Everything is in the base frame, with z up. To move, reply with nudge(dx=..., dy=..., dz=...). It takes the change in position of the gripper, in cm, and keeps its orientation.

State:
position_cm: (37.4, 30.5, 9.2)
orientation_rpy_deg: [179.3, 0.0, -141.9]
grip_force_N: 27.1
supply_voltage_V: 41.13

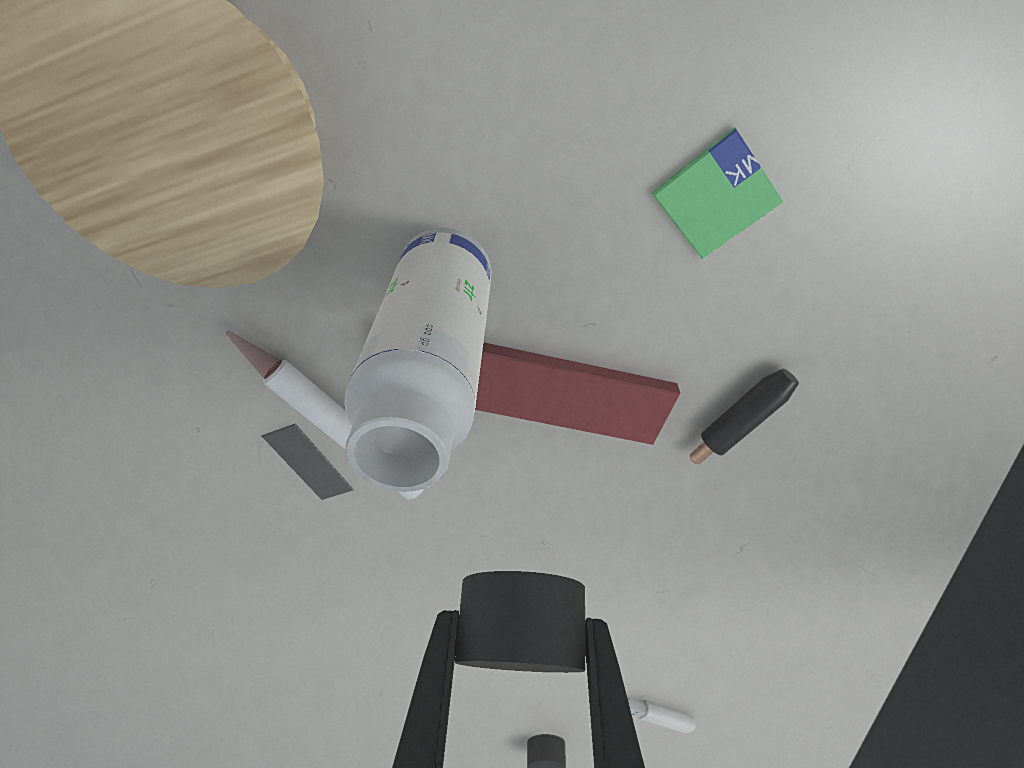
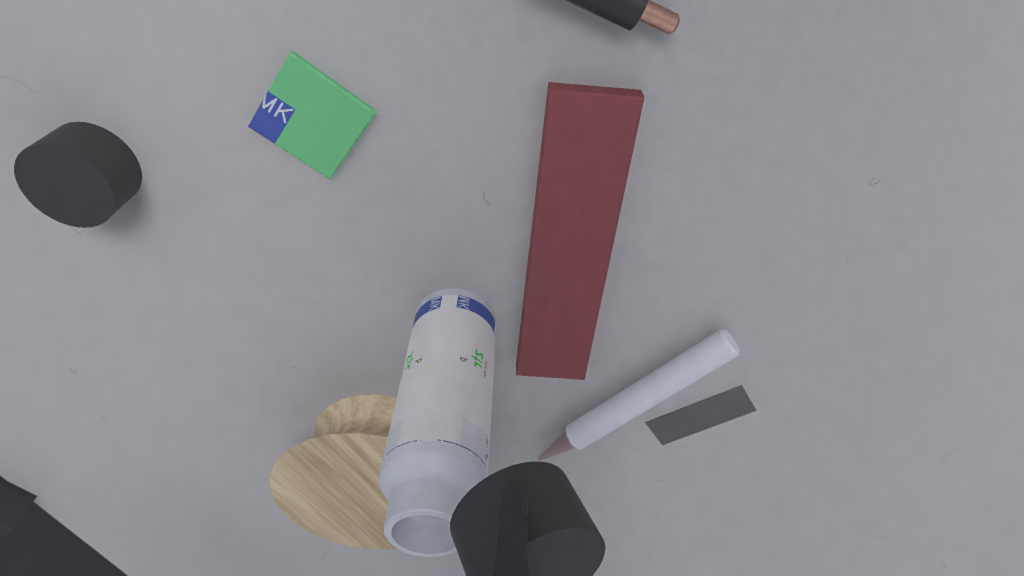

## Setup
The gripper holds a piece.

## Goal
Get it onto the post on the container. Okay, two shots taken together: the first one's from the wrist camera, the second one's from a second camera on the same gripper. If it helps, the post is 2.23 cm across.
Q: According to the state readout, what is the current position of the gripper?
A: (37.4, 30.5, 9.2)
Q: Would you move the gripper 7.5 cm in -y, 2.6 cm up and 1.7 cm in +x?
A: nudge(dx=1.7, dy=-7.5, dz=2.6)
